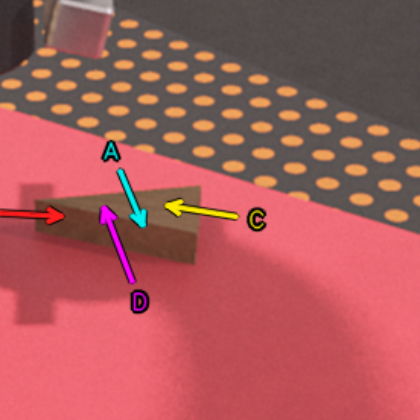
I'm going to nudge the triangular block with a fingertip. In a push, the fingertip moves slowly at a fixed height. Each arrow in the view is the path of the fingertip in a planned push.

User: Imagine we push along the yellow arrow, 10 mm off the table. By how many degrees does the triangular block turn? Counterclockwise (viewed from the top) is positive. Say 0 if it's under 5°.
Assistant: 23

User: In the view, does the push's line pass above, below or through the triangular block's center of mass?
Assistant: Above it

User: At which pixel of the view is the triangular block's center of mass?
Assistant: (143, 221)

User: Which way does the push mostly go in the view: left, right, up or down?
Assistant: left

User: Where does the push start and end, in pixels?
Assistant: From (236, 216) to (167, 205)
